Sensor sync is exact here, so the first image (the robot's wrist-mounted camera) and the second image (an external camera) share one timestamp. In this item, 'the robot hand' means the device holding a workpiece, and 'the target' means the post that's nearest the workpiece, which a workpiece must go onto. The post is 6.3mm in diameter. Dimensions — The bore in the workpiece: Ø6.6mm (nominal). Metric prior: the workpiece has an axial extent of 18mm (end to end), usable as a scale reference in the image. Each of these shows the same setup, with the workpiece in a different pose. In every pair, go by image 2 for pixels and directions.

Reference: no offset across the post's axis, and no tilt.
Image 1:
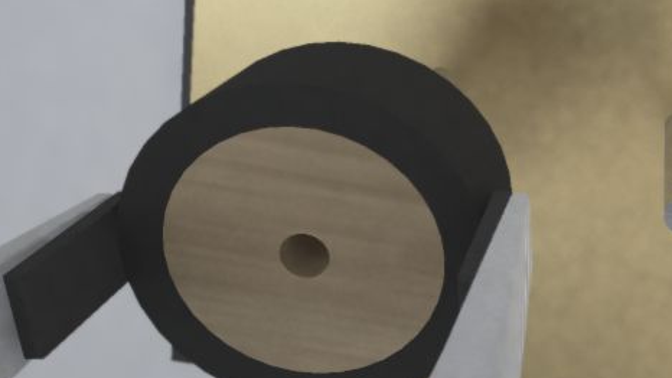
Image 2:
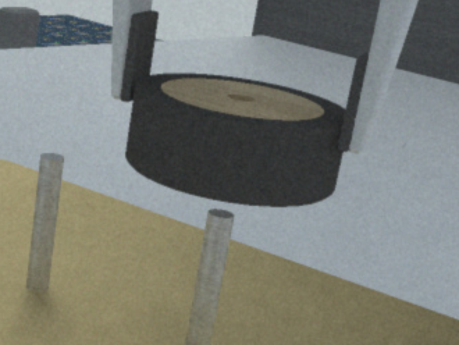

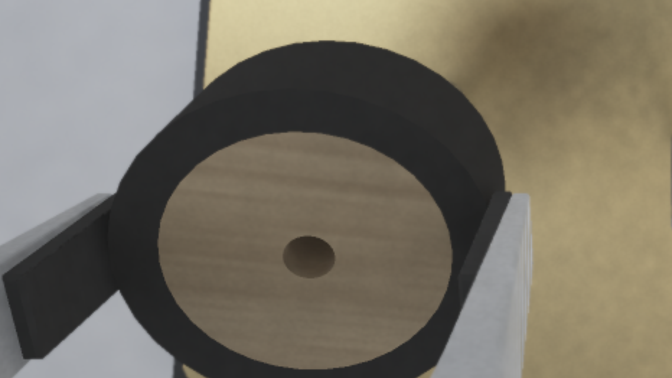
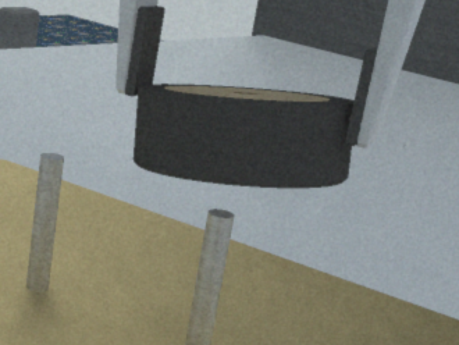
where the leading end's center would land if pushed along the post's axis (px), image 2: x=230, y=218
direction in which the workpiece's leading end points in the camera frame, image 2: [-0.06, 0.98, 0.20]

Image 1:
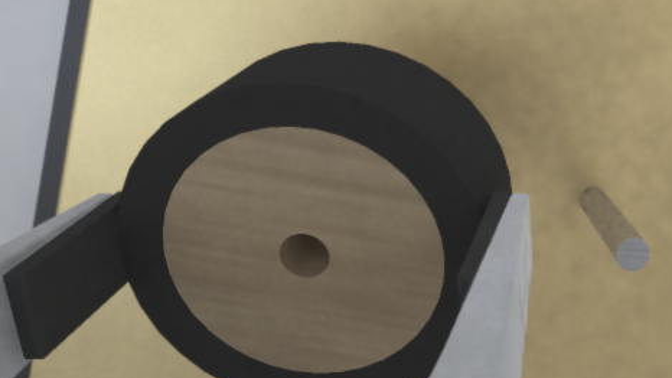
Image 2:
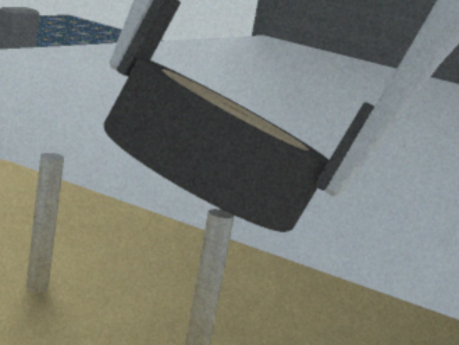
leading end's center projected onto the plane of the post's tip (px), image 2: x=189, y=218
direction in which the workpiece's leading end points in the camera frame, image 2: [-0.46, 0.85, 0.23]

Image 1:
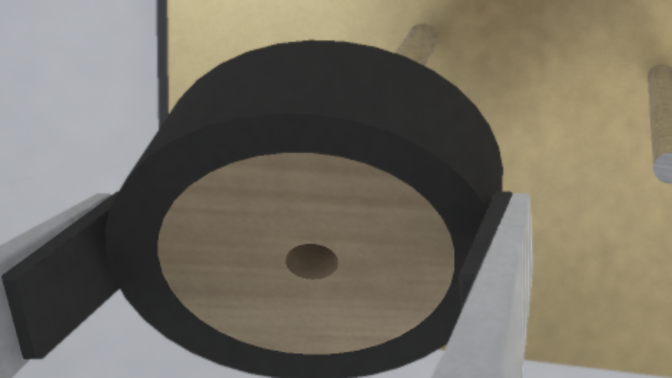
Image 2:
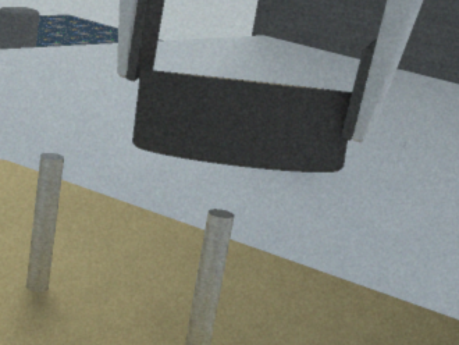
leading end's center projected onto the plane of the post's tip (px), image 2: x=225, y=212
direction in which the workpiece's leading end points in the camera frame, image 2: [-0.11, 0.98, 0.17]

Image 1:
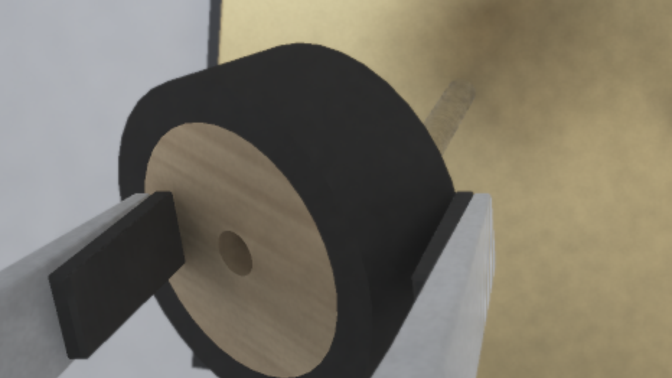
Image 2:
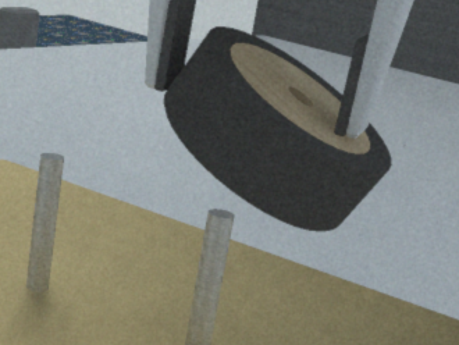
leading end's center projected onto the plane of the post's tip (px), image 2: x=239, y=224
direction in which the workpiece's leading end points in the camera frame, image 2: [-0.52, 0.71, 0.47]

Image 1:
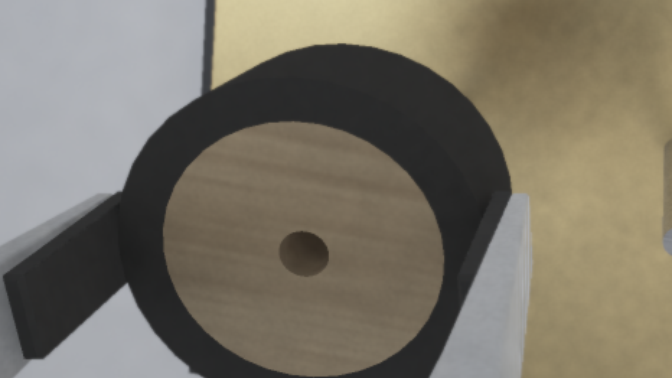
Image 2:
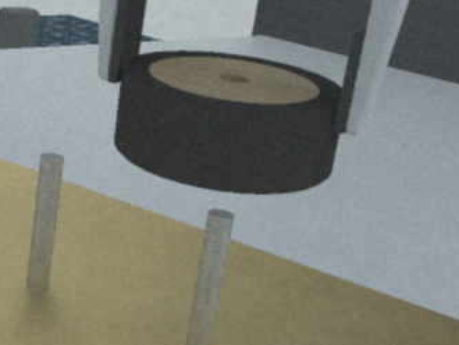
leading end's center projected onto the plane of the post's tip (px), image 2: x=209, y=221
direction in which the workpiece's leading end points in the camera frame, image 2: [-0.10, 0.92, 0.39]
